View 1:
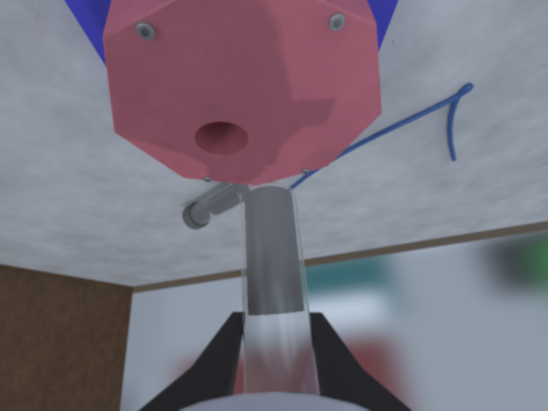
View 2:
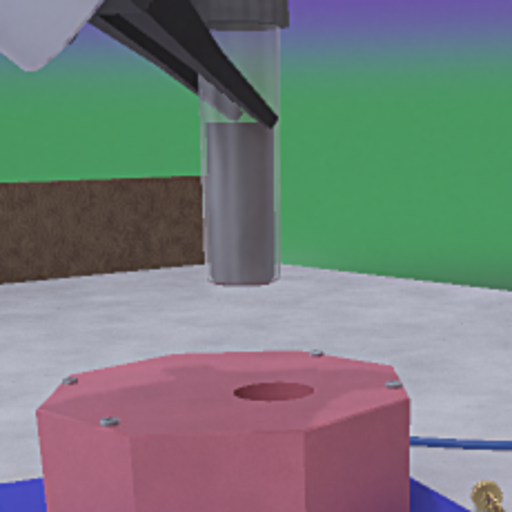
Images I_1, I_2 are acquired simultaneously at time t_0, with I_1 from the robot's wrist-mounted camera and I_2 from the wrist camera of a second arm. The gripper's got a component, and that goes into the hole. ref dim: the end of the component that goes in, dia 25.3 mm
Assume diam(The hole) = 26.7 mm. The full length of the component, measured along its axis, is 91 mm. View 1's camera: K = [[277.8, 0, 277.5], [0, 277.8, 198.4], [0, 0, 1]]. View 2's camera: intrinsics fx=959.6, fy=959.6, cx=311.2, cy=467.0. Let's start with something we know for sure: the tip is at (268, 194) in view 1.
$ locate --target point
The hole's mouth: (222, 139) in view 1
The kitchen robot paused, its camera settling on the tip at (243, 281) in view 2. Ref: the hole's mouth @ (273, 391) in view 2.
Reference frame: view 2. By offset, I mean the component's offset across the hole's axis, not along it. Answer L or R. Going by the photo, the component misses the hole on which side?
L

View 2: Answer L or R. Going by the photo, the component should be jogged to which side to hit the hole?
R

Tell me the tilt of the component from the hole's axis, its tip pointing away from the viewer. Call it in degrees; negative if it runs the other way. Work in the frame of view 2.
1

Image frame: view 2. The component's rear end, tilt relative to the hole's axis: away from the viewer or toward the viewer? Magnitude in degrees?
Toward, 1°

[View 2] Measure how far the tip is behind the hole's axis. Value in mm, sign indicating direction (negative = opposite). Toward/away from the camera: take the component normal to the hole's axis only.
18

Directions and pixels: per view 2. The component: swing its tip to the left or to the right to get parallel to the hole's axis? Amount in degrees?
Right, 1°

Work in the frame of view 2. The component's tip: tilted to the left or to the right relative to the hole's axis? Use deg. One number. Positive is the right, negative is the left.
-1
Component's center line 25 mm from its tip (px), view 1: (271, 248)
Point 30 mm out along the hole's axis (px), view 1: (223, 192)
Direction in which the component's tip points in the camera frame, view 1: [-0.08, -0.91, 0.41]
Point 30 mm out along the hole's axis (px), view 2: (270, 299)
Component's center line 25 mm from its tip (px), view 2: (241, 204)
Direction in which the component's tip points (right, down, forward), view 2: [0.00, 0.94, 0.33]
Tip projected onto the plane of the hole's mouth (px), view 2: (247, 379)
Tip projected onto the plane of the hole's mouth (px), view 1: (261, 134)

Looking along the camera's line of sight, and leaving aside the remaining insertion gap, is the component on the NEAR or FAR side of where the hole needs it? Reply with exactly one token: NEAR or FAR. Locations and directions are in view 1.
NEAR

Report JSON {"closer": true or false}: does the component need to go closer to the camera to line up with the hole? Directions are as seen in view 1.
{"closer": false}

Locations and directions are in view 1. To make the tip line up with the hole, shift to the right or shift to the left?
Left
